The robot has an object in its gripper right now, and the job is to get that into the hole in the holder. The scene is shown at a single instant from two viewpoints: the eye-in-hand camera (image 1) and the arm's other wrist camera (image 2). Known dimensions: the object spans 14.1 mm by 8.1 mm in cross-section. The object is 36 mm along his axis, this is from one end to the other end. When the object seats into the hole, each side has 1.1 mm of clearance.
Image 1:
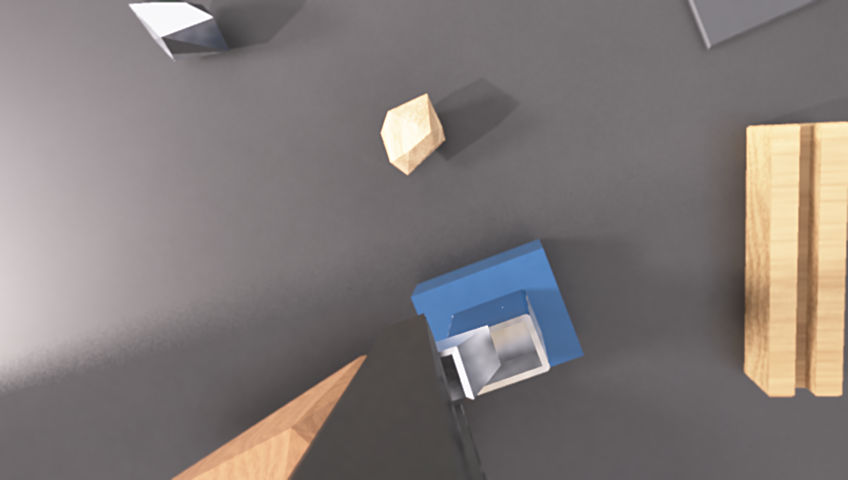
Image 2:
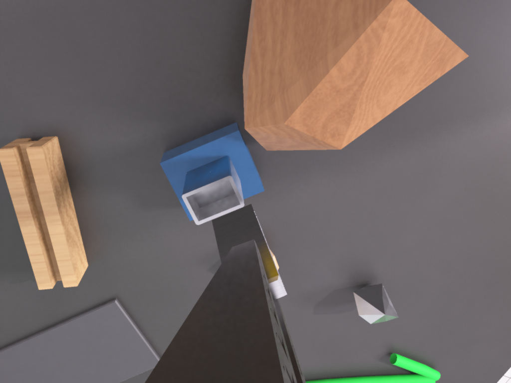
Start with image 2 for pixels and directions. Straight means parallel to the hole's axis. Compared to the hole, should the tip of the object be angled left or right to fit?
Right.
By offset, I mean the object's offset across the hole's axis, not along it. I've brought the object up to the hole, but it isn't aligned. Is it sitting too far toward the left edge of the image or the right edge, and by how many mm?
The right edge, 7.1 mm
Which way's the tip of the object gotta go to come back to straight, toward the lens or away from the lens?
Away
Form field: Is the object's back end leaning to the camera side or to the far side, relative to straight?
The back end leans 10° to the far side.
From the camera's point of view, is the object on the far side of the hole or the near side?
The far side
